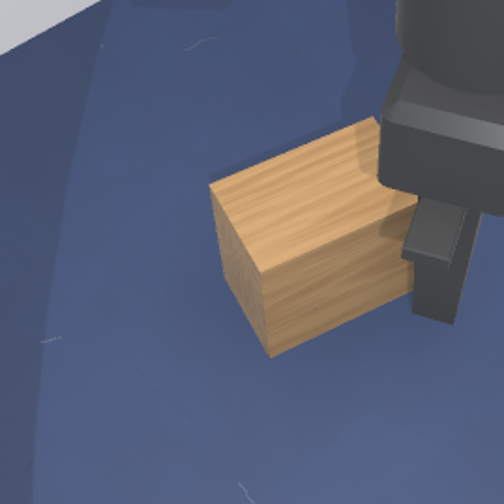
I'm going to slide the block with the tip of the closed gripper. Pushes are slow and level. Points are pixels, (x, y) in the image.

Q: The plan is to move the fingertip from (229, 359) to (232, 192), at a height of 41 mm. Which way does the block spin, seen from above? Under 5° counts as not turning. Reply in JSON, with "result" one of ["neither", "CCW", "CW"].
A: {"result": "CW"}
